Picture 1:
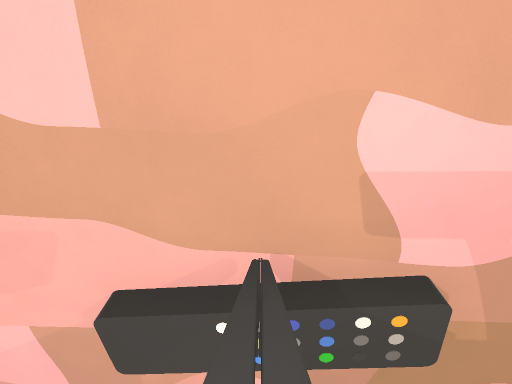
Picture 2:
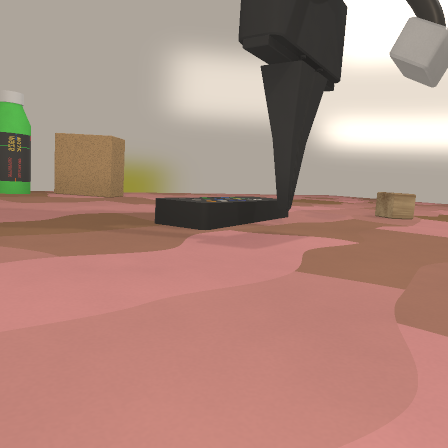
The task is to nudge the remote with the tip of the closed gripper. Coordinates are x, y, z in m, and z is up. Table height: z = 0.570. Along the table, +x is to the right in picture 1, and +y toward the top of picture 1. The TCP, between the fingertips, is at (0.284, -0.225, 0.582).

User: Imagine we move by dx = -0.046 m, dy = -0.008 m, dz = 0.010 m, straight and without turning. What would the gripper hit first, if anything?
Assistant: Nothing

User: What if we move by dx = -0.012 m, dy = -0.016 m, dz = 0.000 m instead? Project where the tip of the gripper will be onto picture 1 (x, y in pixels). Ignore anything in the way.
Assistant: (233, 293)
